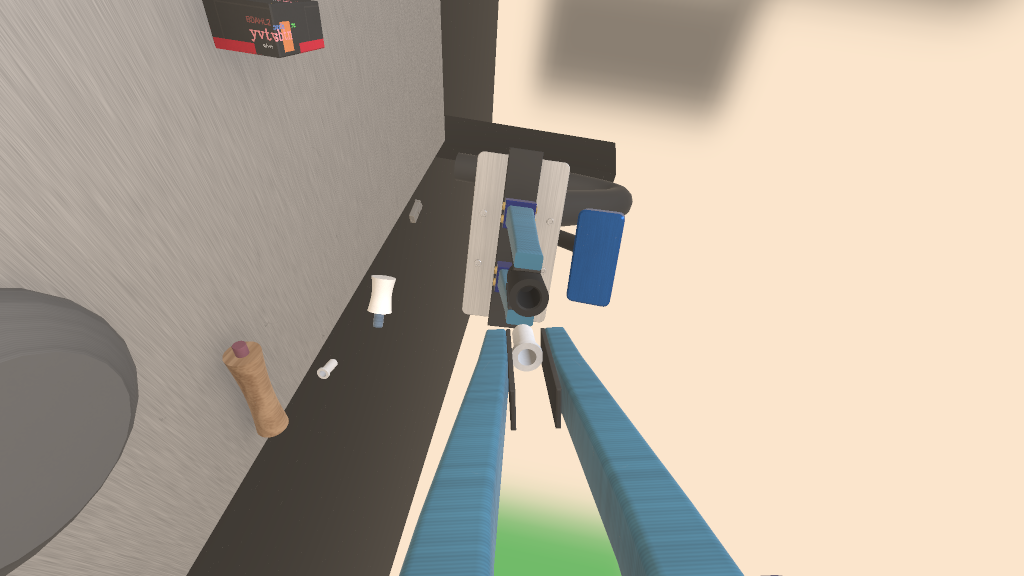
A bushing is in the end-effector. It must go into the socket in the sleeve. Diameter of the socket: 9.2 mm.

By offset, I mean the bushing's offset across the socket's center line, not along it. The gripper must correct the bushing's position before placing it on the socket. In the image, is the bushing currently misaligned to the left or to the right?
To the left

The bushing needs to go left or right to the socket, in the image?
Right

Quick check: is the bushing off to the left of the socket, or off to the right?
It's off to the left.

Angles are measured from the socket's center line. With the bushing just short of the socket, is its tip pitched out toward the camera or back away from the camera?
Out toward the camera

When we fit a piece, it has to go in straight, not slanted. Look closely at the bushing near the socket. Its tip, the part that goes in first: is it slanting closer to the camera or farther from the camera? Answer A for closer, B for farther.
A

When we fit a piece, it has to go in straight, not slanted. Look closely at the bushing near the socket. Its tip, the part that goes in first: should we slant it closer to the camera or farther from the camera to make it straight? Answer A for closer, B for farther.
B

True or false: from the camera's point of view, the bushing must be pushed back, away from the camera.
False

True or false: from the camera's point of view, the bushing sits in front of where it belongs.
False

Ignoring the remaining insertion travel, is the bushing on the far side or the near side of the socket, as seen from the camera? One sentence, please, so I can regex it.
It is on the far side.
